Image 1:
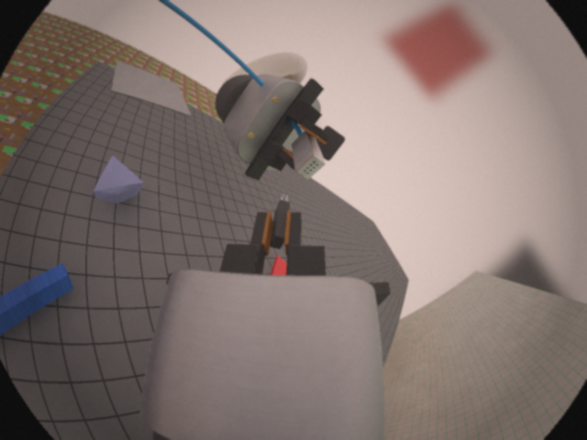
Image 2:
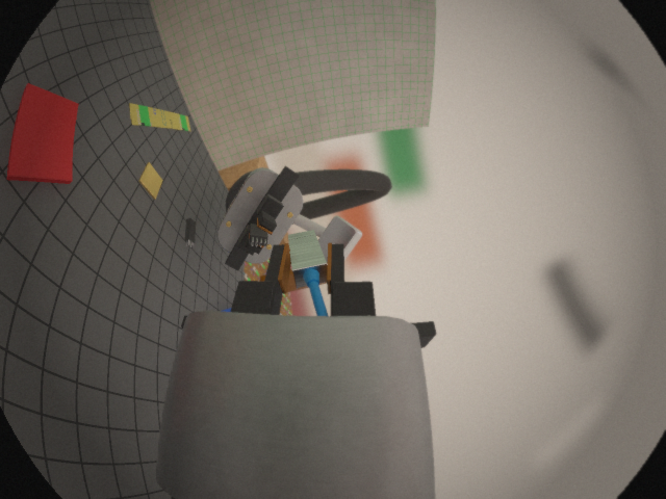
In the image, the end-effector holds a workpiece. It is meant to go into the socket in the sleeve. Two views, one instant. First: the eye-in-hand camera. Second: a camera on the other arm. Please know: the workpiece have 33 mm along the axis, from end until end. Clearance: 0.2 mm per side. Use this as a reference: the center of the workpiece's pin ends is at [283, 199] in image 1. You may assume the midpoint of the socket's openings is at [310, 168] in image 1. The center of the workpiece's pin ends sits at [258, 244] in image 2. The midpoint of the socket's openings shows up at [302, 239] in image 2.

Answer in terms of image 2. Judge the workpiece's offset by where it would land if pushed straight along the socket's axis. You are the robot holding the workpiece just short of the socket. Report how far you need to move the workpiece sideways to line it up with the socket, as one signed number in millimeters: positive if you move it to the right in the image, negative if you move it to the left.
+25 mm
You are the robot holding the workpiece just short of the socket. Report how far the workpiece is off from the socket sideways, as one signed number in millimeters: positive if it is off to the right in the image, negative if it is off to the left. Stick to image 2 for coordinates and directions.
-25 mm
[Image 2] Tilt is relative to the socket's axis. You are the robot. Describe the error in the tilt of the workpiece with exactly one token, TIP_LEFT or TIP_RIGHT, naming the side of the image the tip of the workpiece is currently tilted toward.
TIP_RIGHT
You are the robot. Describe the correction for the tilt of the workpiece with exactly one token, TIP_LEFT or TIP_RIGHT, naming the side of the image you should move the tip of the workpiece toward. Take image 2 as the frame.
TIP_LEFT
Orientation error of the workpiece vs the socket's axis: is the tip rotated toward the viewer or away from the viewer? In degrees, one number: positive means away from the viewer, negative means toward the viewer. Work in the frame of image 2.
-5
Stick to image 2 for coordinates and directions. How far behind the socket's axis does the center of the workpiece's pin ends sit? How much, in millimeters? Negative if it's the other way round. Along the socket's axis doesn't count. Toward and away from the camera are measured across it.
4
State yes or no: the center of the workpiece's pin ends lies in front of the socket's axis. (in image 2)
no
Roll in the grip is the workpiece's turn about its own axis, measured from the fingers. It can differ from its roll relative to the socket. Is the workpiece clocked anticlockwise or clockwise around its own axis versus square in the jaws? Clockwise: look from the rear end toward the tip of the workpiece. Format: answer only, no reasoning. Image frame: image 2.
clockwise
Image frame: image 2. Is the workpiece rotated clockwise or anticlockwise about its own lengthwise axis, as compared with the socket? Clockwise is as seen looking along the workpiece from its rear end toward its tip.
anticlockwise
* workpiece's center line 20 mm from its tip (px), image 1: [279, 224]
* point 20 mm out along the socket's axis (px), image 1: [316, 189]
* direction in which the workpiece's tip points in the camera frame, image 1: [0.03, -0.74, 0.67]
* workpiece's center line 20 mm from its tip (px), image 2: [258, 233]
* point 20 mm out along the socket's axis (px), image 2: [299, 227]
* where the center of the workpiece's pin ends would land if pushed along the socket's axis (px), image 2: [258, 246]
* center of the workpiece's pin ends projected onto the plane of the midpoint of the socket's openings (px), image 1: [282, 195]
